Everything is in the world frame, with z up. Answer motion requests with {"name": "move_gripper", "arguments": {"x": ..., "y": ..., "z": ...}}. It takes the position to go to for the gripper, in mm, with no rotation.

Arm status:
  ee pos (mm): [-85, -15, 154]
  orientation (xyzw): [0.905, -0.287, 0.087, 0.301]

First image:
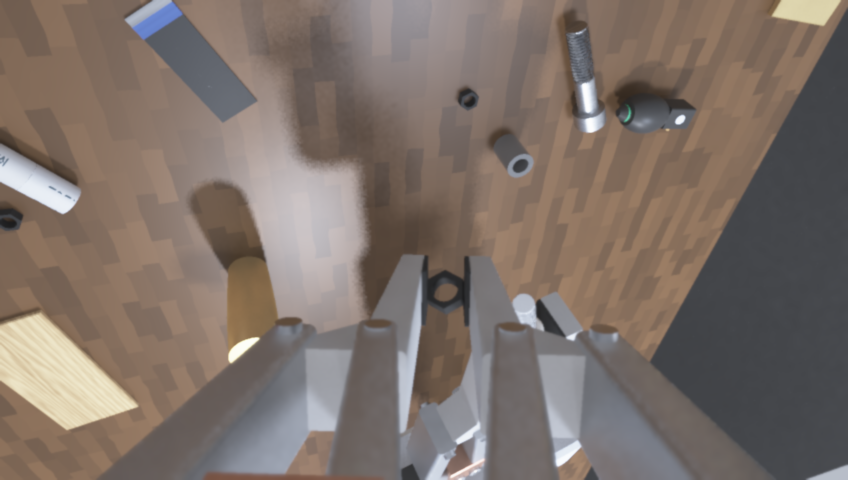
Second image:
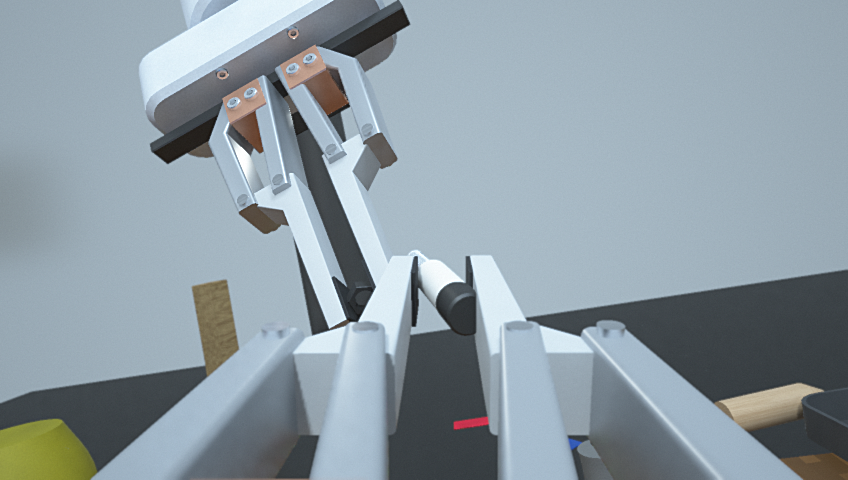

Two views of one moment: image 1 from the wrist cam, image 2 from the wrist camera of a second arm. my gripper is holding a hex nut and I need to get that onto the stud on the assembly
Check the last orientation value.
[0.905, -0.287, 0.087, 0.301]

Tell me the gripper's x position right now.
-85
